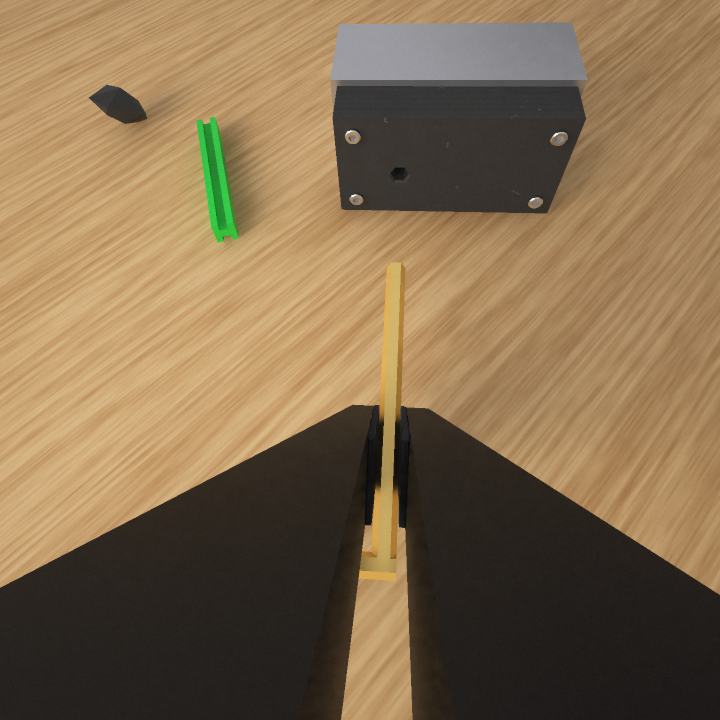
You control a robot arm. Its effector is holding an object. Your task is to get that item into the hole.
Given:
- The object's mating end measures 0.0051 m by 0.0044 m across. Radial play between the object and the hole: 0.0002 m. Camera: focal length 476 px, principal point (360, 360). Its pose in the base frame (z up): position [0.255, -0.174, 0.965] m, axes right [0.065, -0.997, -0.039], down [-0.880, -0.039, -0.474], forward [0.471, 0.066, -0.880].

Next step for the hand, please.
It's lined up and straight, so slide it straight in.

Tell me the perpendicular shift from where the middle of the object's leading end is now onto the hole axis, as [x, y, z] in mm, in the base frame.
[0.0, 0.0, 0.0]

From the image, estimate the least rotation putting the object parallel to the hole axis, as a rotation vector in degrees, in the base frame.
[0, 0, 0]

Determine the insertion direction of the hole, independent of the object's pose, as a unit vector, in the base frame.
[1.00, 0.00, 0.00]

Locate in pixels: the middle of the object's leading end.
(396, 266)

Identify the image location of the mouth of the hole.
(399, 175)

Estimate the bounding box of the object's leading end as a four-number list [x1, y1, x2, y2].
[387, 261, 404, 272]

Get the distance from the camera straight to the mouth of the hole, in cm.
16.1 cm

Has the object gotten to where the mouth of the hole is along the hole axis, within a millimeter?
No

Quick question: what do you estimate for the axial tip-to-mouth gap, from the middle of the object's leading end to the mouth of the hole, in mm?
36.5 mm

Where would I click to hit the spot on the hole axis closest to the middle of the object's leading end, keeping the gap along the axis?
(396, 267)

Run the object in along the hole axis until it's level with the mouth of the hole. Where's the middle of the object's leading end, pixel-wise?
(399, 175)

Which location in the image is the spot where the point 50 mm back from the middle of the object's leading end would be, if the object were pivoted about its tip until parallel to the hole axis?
(389, 439)
